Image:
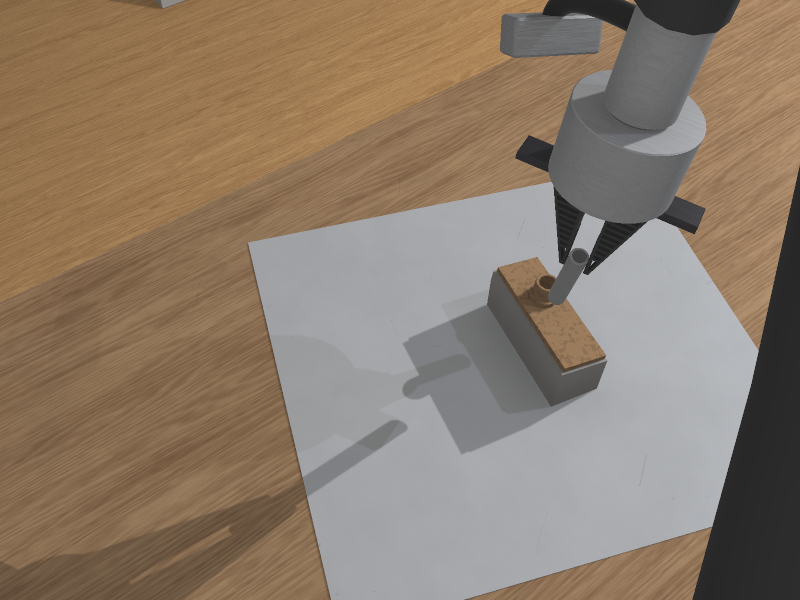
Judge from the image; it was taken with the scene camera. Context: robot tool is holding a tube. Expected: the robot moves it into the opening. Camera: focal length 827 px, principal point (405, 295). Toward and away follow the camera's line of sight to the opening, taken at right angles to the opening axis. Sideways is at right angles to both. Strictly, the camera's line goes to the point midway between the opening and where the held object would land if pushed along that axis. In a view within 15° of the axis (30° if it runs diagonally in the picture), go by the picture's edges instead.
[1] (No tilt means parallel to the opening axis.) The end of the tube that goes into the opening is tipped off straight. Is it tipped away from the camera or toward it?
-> away

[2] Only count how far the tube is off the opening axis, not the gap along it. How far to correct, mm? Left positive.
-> 10 mm

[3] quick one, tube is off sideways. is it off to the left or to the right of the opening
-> to the right

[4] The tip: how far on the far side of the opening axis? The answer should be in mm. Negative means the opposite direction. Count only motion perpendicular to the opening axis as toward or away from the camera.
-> -20

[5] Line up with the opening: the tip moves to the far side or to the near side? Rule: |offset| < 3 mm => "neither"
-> far side
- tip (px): (556, 296)
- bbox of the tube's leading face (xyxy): [547, 288, 565, 305]
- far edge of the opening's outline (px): (550, 276)
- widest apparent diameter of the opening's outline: 18 px
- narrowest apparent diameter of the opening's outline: 13 px
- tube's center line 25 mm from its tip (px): (564, 282)
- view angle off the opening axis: 44°
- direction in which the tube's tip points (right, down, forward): [-0.06, 0.41, 0.91]
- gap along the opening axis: 10 mm
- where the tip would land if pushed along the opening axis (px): (553, 305)
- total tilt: 16°
